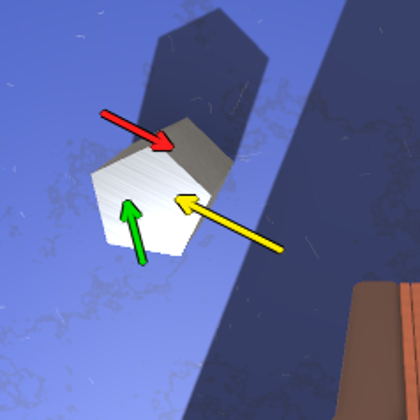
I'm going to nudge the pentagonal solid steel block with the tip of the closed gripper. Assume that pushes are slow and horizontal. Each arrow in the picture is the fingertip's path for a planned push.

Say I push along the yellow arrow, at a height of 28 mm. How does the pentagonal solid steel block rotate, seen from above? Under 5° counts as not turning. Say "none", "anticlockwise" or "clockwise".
none
